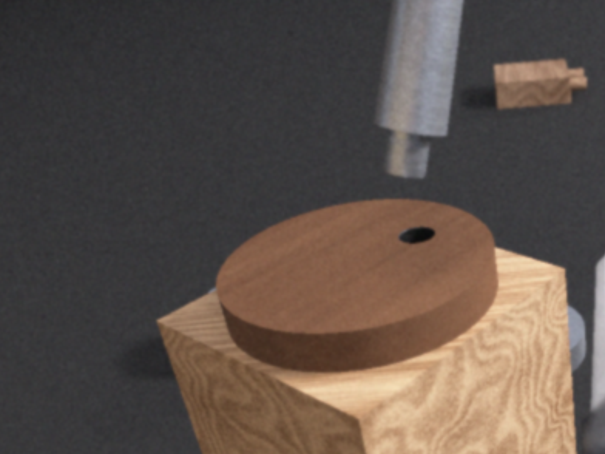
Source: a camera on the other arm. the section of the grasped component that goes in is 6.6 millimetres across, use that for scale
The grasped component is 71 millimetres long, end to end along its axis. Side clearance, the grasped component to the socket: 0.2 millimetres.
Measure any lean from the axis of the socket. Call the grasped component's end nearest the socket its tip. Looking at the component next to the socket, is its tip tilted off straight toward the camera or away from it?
Its tip is tilted off toward the camera.
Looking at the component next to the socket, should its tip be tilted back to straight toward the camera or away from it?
Its tip should be tilted back away from the camera.
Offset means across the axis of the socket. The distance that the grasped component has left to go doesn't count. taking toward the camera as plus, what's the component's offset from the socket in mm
+29.9 mm
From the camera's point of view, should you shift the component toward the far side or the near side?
The far side
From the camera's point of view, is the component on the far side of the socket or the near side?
The near side
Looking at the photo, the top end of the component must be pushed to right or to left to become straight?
left
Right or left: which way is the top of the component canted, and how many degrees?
Right, 17 degrees
